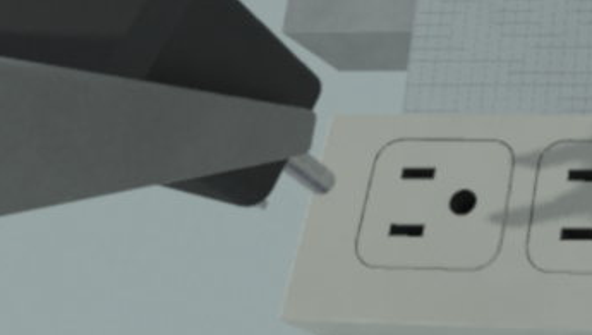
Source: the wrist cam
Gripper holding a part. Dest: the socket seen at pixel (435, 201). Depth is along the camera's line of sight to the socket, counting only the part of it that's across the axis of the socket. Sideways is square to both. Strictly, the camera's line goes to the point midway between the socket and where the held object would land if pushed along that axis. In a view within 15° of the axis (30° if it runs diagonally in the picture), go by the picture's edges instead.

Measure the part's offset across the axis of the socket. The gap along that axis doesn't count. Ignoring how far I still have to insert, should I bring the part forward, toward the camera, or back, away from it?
I should bring it forward.

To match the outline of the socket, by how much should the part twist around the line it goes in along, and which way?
Anticlockwise, 12°.

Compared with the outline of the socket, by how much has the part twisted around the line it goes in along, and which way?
Clockwise, 12°.

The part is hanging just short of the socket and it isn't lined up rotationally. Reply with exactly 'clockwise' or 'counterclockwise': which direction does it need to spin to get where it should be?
counterclockwise

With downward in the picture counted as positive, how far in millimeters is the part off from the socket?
+13.1 mm

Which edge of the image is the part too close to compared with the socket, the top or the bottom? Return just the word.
bottom

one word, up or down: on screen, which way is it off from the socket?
down
